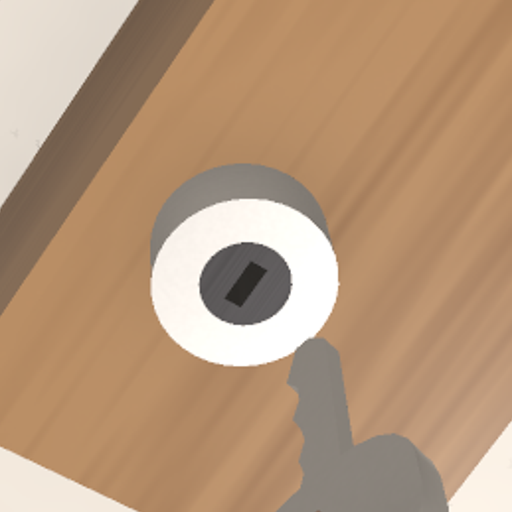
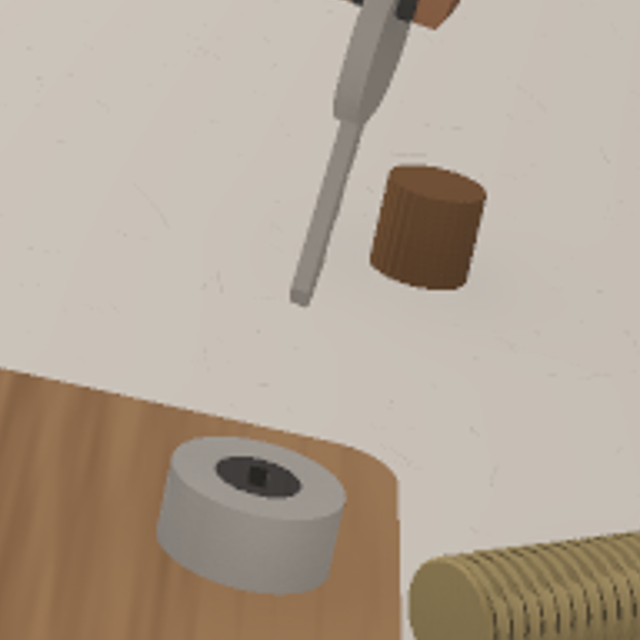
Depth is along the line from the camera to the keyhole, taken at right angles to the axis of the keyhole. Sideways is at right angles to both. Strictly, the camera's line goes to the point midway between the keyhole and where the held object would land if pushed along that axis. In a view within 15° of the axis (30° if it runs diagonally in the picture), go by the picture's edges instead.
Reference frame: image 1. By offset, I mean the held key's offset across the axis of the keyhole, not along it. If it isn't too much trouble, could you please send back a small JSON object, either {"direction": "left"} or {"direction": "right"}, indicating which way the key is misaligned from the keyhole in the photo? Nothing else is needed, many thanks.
{"direction": "right"}
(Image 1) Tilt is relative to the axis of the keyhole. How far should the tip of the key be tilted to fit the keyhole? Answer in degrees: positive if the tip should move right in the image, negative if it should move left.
-2°
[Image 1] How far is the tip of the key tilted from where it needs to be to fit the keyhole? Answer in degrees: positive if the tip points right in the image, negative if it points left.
+2°
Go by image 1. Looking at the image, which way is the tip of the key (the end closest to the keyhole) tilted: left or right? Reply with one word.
right
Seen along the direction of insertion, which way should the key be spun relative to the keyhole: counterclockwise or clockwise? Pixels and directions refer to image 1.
It should be spun counterclockwise.
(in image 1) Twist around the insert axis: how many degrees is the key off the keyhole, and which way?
14°, clockwise
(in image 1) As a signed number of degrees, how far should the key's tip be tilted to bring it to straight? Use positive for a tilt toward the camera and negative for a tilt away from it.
+3°
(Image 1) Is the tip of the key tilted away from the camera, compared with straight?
Yes
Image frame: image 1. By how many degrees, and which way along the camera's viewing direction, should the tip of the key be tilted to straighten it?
3° toward the camera
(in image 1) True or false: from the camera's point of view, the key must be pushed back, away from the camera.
True
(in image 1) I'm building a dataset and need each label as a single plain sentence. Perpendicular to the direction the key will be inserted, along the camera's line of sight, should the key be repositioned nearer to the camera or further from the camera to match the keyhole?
It should be repositioned further from the camera.
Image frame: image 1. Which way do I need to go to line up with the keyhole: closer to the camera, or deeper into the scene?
Deeper into the scene.
